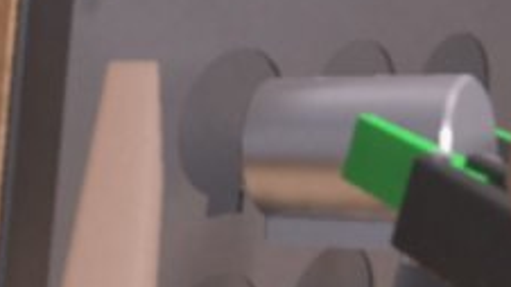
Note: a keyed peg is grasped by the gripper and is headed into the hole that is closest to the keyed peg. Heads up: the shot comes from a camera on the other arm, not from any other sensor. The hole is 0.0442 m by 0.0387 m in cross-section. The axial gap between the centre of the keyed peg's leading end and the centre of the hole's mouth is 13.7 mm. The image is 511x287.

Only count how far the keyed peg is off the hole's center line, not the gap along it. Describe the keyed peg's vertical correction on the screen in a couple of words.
Move it up
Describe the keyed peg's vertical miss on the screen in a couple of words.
Too far down
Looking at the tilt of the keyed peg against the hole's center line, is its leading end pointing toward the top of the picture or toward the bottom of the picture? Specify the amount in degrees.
16° down
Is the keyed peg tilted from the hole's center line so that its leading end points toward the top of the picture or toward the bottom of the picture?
down
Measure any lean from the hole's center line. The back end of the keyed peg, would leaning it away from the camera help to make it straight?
No
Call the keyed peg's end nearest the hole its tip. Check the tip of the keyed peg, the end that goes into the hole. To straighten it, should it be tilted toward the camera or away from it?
Away from it
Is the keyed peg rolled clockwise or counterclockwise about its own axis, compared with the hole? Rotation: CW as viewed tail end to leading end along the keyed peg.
clockwise
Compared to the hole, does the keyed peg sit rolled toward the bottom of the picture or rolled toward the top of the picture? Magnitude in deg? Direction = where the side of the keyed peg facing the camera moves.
8° up
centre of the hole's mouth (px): (233, 122)
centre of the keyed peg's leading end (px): (271, 148)
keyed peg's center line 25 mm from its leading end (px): (365, 149)
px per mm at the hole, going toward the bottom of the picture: 4.0
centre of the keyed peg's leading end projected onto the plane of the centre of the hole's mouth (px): (232, 134)
